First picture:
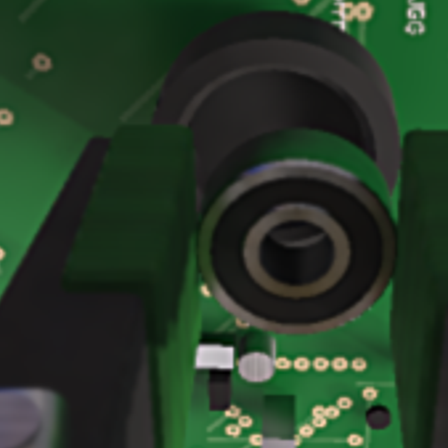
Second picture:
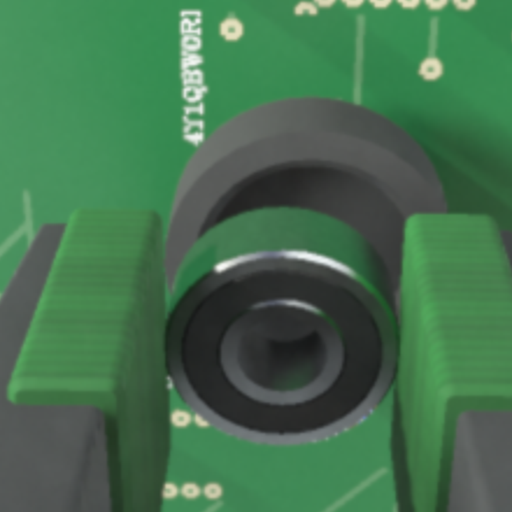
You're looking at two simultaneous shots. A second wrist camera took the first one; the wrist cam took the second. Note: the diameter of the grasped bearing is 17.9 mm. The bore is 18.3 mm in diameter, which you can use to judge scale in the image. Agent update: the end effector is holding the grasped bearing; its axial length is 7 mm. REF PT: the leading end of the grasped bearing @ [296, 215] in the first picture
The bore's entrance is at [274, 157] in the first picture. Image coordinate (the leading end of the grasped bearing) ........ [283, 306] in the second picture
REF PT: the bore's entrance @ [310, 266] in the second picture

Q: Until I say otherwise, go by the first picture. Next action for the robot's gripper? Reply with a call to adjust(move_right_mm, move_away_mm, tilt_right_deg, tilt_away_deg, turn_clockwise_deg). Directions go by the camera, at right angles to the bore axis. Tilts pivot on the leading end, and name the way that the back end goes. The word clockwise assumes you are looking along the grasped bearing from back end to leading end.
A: adjust(-2.3, -1.3, 0, 2, 0)
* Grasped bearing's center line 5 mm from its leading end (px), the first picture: [296, 242]
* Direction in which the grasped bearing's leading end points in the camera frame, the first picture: [-0.02, -0.46, 0.89]
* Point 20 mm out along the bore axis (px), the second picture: [313, 399]
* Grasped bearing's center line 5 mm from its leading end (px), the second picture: [282, 341]
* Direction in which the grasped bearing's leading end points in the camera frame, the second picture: [-0.01, -0.53, 0.85]
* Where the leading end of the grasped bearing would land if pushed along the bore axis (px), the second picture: [284, 253]
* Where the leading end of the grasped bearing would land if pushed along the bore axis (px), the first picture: [297, 169]
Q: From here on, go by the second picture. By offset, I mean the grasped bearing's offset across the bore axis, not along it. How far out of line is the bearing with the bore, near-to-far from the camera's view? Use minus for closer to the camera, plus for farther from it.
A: -1.4 mm
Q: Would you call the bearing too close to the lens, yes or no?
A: Yes
